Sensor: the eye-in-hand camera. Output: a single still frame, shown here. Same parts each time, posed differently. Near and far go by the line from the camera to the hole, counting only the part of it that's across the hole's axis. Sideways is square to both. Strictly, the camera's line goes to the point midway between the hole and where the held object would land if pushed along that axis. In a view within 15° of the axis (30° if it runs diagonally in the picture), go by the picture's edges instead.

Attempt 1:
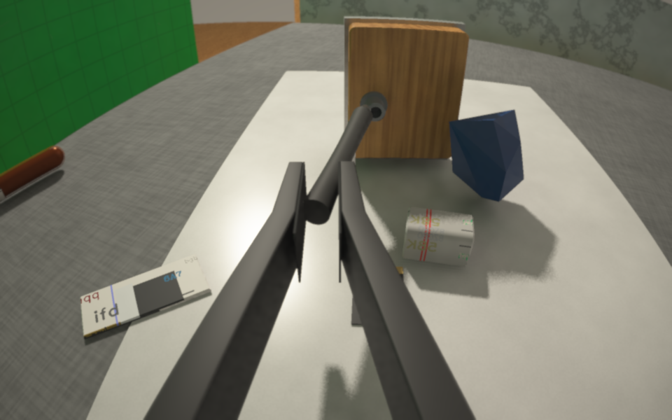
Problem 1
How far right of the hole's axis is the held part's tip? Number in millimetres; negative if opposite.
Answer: -4.4
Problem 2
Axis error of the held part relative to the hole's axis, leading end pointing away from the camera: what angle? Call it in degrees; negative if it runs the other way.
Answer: 3
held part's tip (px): (365, 109)
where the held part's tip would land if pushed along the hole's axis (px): (365, 107)

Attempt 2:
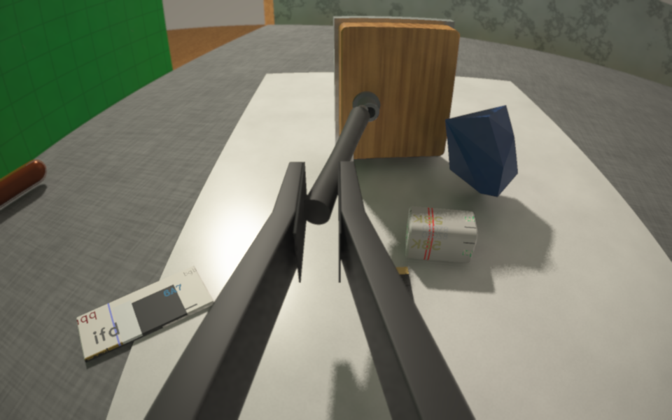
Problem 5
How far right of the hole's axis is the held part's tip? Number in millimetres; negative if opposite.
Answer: -2.5
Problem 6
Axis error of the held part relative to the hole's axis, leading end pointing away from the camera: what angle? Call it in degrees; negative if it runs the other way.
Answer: 7
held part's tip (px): (362, 109)
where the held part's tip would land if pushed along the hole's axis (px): (362, 108)

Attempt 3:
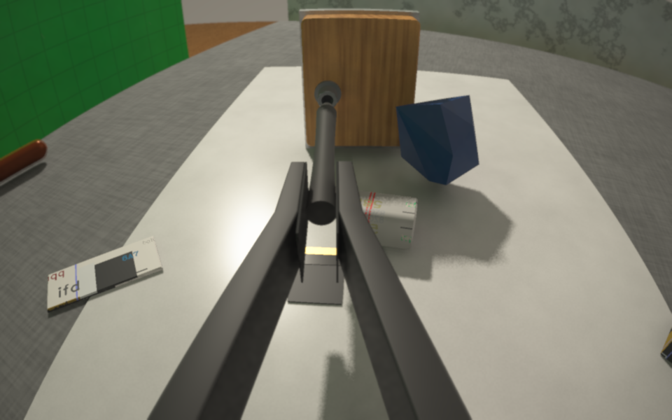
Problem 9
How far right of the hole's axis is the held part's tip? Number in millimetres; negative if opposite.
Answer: 0.0
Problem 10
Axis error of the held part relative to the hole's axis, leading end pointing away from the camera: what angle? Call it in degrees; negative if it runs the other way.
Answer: 0
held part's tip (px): (326, 107)
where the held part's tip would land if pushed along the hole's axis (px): (327, 100)

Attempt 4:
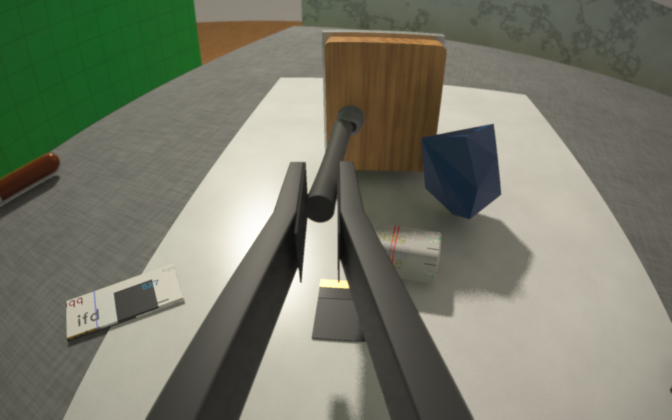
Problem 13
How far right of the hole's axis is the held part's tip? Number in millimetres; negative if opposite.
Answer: -3.2
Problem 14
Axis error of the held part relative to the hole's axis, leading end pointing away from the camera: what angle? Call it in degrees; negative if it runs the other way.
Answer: 7
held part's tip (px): (344, 123)
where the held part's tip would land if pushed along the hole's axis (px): (344, 122)
